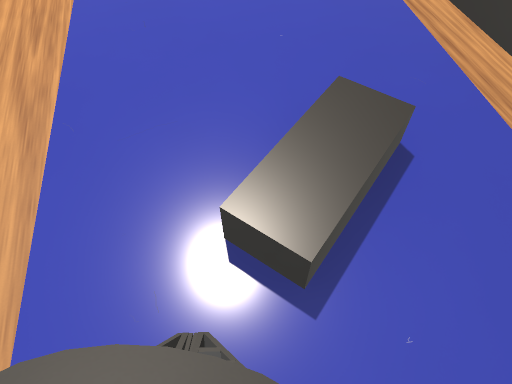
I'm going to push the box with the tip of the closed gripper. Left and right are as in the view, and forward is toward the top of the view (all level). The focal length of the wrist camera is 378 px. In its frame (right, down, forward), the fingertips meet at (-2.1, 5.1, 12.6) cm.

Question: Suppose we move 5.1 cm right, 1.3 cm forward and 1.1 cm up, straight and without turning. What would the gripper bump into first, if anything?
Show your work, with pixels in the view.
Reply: Path of the gripper's tip: (194, 343) to (348, 294)
Height above the table: 0.9 cm to 2.0 cm
Nothing is in the way.
Answer: Nothing

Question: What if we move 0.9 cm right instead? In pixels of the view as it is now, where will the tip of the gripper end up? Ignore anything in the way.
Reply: (219, 343)

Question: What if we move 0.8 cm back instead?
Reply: (191, 368)

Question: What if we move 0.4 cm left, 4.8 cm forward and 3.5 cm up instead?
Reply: (181, 165)

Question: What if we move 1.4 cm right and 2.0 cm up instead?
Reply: (233, 325)

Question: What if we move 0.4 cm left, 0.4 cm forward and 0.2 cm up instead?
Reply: (184, 328)
